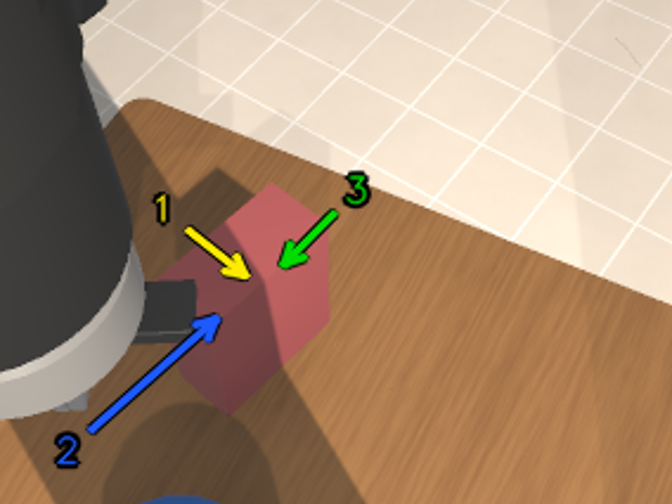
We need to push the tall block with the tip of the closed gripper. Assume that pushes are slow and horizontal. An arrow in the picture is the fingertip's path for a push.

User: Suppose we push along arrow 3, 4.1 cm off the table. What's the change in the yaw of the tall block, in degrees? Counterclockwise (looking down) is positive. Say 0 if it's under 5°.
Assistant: 0
